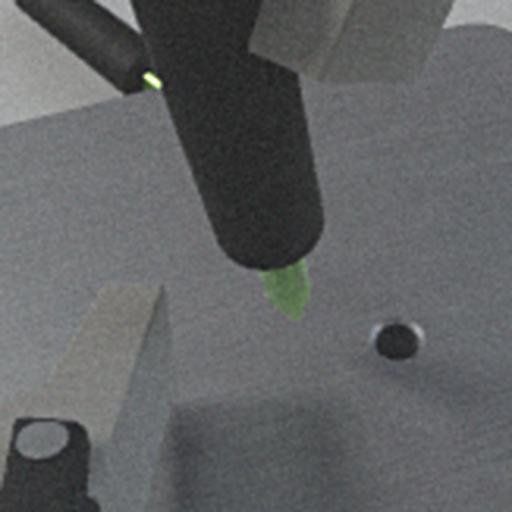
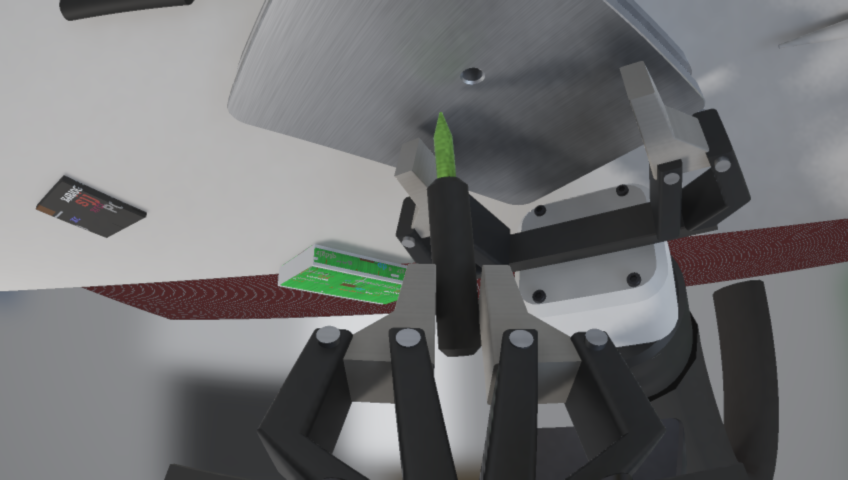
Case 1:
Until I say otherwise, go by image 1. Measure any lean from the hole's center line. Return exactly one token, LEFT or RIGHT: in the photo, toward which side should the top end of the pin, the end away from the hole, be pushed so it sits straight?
RIGHT
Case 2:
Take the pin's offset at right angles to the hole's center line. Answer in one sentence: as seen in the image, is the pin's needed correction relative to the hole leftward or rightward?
Its needed correction is rightward.
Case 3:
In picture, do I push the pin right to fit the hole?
Yes
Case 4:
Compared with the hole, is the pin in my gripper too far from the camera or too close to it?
It's too close to the camera.
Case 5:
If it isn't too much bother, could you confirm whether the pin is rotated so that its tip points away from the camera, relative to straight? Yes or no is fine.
Yes
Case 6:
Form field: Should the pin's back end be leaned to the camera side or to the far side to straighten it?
The back end should be leaned 10° to the far side.
